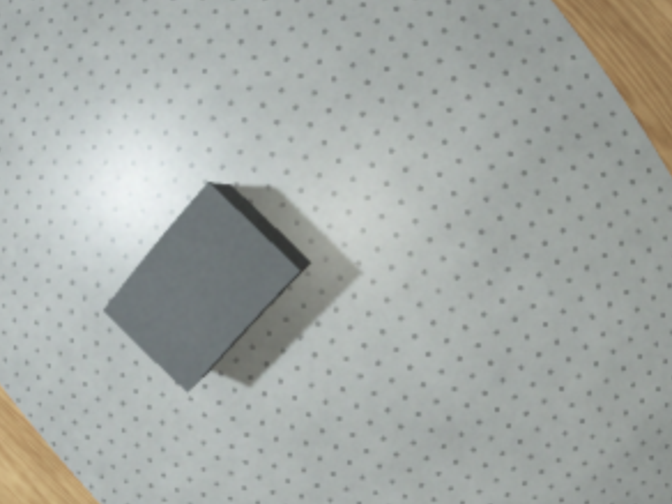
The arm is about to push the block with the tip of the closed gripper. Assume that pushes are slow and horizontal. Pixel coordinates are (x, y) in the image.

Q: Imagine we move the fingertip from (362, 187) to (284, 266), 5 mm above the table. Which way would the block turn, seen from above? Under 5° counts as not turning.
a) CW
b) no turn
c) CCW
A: a
